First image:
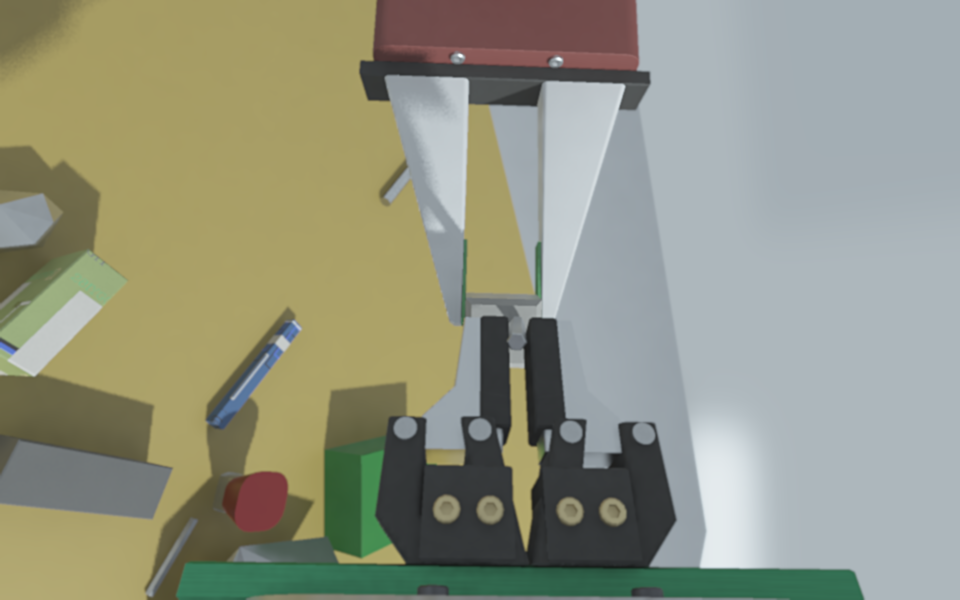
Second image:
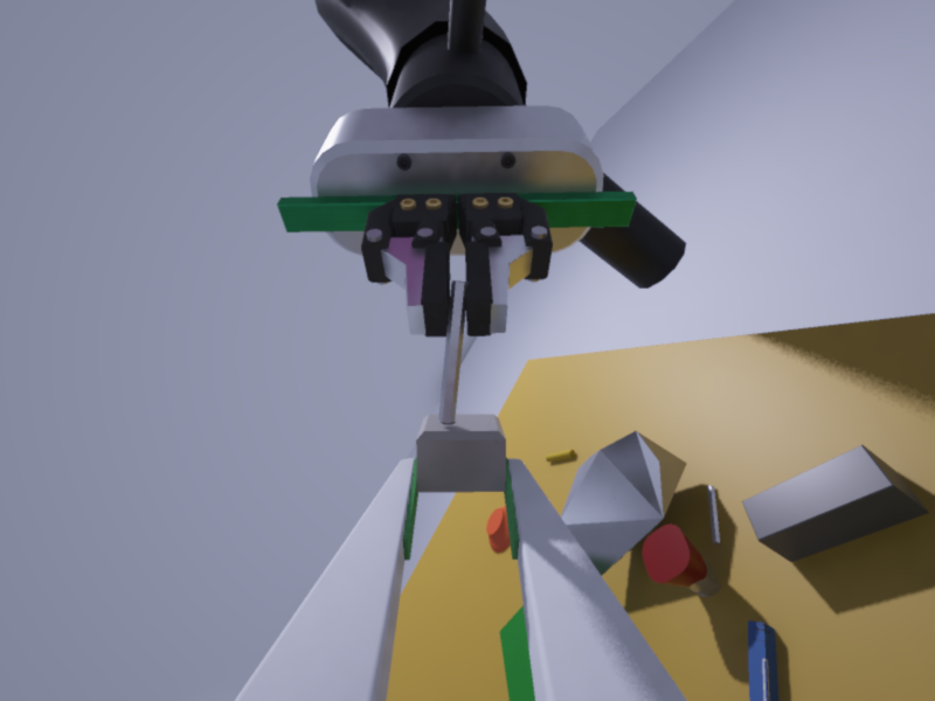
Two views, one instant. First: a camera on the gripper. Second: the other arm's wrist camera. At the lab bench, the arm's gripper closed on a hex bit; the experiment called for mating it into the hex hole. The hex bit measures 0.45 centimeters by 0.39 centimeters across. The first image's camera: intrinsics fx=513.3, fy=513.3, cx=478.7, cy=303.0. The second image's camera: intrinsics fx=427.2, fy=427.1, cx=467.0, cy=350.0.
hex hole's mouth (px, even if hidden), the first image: [515, 333]
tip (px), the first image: [517, 322]
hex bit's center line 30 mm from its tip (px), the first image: [516, 336]
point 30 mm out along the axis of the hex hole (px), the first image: [525, 356]
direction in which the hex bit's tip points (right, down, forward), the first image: [0.08, -0.08, 0.99]
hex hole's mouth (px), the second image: [448, 422]
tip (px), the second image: [446, 421]
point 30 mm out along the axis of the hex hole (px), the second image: [448, 316]
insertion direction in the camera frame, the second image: [0.00, 0.99, 0.10]
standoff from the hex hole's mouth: 1.2 mm
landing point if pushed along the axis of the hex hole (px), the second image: [446, 425]
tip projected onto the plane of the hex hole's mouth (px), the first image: [517, 322]
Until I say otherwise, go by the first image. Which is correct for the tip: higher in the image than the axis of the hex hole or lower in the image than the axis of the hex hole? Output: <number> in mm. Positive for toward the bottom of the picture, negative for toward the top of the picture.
-3.4
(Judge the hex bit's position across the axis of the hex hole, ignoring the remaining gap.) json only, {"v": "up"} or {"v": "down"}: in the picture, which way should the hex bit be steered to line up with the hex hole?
{"v": "down"}
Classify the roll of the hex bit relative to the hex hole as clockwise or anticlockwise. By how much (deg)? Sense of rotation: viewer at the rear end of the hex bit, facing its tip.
clockwise, 1 deg
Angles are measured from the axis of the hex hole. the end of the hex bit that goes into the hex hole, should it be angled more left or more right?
left
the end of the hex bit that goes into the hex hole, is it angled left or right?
right
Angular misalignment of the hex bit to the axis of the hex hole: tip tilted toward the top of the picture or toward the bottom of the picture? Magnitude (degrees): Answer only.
down, 3 deg
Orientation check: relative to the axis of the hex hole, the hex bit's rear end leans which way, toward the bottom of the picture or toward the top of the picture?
up
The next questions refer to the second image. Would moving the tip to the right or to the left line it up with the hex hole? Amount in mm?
right, 0.5 mm
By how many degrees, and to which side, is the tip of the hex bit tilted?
6° to the left
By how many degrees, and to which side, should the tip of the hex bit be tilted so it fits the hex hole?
6° to the right
